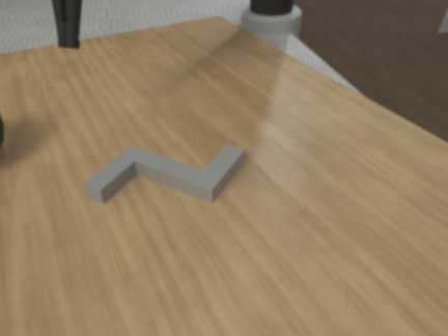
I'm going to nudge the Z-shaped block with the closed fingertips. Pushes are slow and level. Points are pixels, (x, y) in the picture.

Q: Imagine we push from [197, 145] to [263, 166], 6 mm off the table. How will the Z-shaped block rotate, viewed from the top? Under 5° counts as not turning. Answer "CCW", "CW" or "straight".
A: CW
